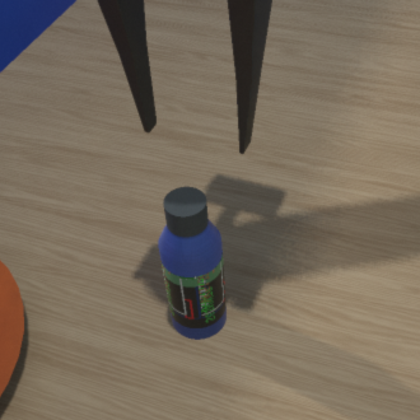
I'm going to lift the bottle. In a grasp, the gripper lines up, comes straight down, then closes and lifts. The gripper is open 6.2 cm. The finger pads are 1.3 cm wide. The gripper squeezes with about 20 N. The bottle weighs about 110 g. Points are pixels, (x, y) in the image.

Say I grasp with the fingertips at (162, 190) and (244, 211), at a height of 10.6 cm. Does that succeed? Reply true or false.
false
